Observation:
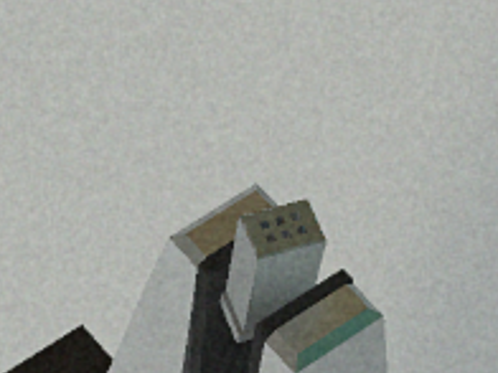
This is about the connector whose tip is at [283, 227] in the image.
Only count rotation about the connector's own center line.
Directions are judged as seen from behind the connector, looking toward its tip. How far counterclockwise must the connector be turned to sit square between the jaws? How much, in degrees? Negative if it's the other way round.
-18
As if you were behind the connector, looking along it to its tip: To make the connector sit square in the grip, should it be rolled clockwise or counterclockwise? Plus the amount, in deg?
clockwise, 18°
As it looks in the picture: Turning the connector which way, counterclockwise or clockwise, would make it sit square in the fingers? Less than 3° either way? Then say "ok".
counterclockwise
